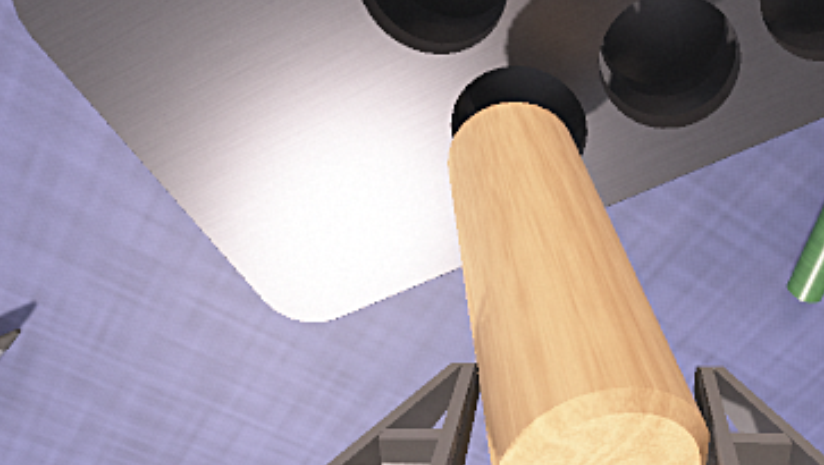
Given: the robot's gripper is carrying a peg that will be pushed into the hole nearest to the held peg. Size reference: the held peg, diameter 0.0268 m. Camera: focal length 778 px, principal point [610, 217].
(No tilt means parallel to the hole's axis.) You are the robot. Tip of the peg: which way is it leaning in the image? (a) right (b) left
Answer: b
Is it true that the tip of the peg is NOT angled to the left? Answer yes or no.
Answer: no
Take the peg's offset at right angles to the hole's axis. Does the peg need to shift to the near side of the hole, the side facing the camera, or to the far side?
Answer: far
